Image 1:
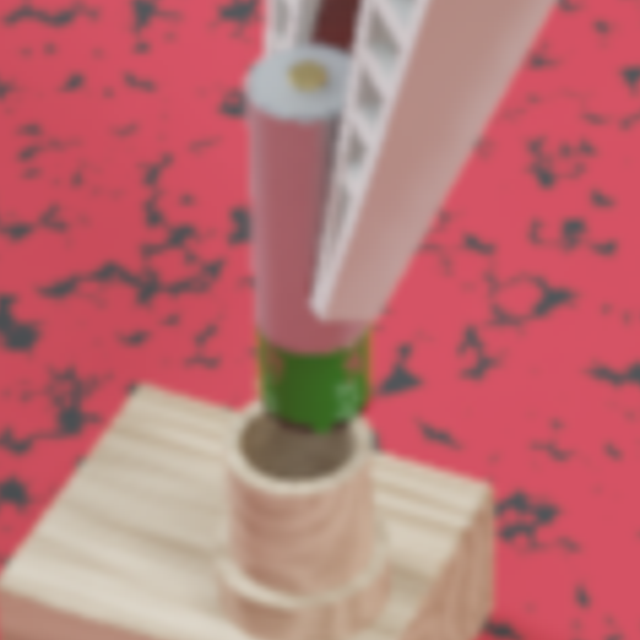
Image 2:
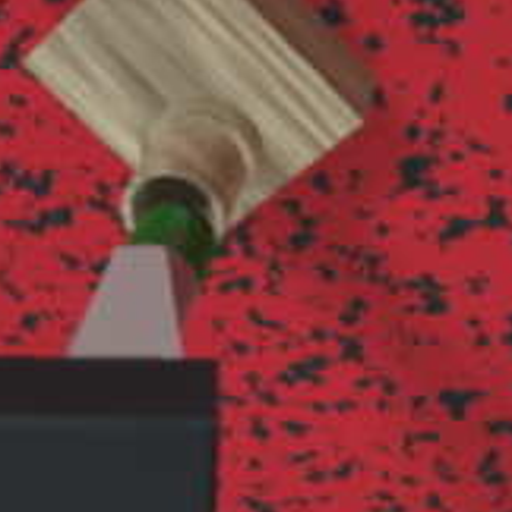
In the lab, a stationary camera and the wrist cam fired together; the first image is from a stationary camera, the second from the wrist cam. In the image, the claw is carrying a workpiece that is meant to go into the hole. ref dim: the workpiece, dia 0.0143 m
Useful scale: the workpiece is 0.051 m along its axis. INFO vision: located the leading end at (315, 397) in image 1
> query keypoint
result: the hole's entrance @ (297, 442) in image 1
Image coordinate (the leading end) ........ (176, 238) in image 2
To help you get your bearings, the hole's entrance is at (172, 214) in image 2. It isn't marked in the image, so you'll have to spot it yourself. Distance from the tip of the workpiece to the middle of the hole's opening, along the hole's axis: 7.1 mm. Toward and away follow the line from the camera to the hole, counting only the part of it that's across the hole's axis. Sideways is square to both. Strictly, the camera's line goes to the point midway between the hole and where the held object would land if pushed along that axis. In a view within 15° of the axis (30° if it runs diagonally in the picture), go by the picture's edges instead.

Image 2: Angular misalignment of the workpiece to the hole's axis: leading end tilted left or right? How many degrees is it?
0 degrees

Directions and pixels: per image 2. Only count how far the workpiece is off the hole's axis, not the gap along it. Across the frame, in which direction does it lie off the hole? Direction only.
right

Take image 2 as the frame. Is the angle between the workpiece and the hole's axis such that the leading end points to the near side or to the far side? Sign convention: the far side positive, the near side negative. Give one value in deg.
0

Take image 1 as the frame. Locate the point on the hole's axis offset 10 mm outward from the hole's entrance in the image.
(295, 383)

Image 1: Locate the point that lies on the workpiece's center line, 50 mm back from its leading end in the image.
(307, 80)

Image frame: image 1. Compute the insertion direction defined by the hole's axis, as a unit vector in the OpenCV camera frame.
[-0.01, 0.76, 0.65]

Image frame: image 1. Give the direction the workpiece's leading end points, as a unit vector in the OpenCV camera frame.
[-0.02, 0.76, 0.65]

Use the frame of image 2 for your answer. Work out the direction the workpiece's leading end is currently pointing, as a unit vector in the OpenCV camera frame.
[0.27, -0.56, 0.78]

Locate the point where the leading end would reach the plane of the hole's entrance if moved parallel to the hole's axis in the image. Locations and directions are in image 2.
(186, 217)

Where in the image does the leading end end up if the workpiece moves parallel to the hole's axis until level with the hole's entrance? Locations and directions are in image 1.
(317, 439)

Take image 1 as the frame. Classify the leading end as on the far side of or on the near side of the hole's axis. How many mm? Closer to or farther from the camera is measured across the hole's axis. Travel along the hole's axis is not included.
Far side, 0.5 mm
